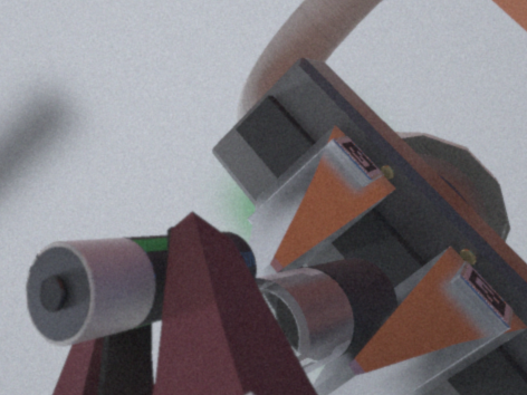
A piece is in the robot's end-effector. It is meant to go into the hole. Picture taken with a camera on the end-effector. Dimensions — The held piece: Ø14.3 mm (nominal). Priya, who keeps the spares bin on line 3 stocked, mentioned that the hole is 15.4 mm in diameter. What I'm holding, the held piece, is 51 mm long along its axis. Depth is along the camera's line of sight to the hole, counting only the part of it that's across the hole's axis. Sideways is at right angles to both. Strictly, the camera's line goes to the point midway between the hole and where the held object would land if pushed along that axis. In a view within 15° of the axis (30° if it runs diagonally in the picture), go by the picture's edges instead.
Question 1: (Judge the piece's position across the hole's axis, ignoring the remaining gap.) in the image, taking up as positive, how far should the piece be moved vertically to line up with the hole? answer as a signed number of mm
-13.9 mm
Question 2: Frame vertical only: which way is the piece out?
Toward the top
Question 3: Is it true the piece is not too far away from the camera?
No
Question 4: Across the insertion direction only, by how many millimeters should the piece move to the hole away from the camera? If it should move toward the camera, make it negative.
-3.2 mm
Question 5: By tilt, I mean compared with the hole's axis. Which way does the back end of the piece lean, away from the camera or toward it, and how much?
Toward the camera, 4 degrees.
